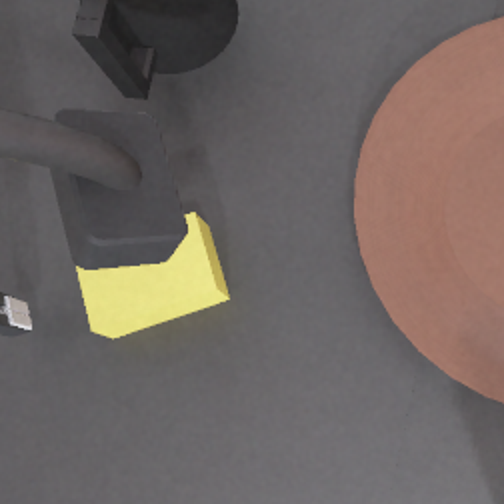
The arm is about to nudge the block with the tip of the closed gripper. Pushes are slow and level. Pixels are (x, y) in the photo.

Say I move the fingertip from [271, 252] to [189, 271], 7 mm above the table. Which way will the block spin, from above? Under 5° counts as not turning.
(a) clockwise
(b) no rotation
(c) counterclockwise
b
